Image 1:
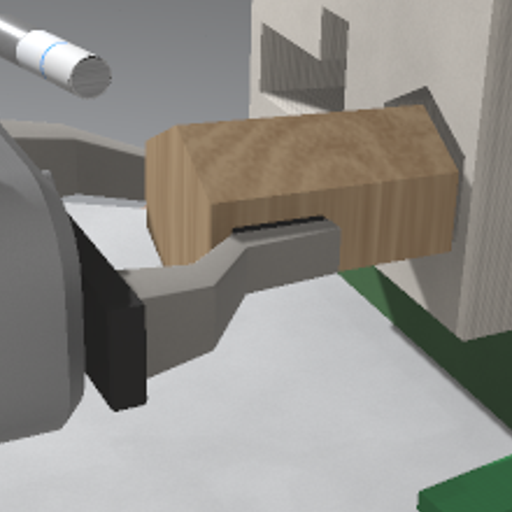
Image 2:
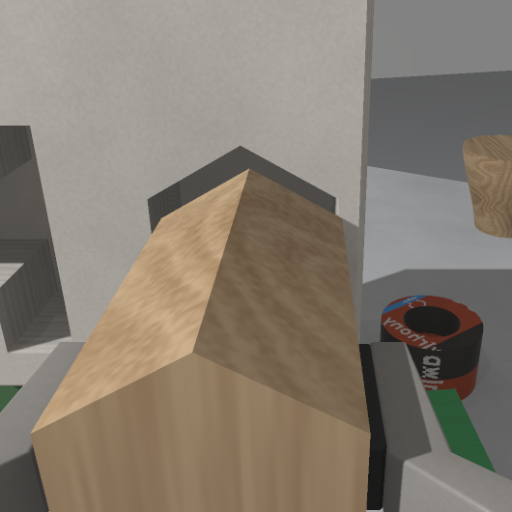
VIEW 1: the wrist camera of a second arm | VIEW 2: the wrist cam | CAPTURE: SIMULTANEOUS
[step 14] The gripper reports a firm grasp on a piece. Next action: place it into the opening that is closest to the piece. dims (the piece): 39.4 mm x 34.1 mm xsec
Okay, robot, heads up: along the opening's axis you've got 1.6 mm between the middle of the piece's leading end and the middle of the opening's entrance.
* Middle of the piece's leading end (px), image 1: (416, 184)
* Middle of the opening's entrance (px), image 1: (419, 170)
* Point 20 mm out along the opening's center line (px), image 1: (341, 180)
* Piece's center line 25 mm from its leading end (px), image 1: (317, 197)
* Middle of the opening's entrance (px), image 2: (245, 249)
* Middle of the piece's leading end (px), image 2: (253, 264)
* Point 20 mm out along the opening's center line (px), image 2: (233, 301)
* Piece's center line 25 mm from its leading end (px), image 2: (239, 338)
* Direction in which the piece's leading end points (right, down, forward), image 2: [0.00, -0.40, 0.92]
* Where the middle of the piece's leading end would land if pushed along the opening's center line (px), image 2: (254, 261)
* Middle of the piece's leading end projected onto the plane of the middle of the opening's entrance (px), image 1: (421, 183)
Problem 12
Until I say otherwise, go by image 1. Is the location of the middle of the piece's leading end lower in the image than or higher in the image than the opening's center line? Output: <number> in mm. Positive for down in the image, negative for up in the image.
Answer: 3.1
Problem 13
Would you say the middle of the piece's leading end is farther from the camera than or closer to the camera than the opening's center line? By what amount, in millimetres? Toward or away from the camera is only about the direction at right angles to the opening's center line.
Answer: 0.4 mm closer
